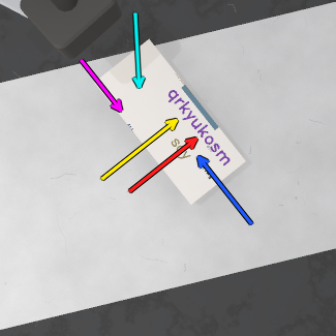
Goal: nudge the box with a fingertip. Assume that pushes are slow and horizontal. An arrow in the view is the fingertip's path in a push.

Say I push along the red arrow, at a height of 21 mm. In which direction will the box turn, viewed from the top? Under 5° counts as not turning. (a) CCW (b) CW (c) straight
a
